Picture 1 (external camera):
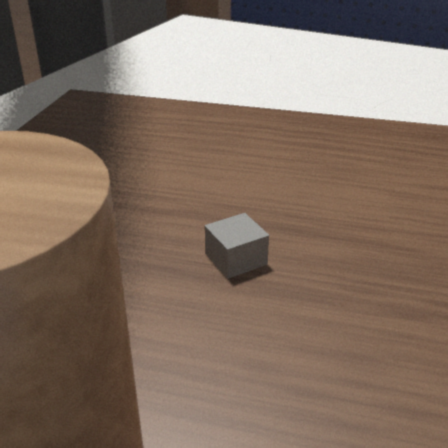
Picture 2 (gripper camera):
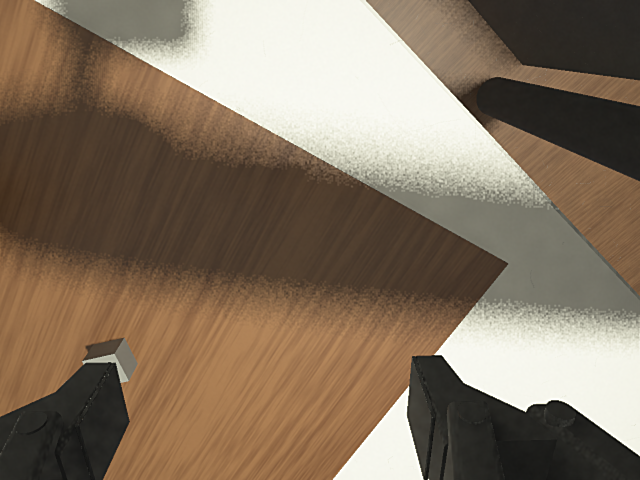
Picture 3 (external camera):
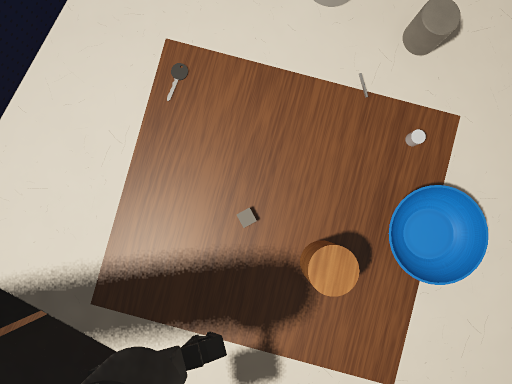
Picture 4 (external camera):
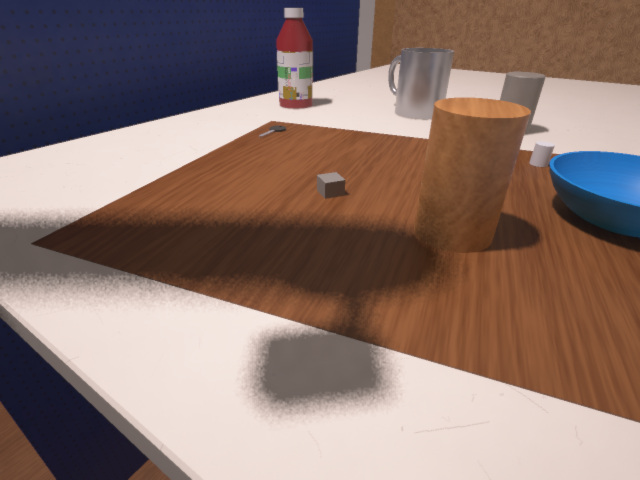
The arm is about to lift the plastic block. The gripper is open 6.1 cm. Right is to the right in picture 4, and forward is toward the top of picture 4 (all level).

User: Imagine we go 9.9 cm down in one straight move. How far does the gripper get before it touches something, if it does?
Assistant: All the way
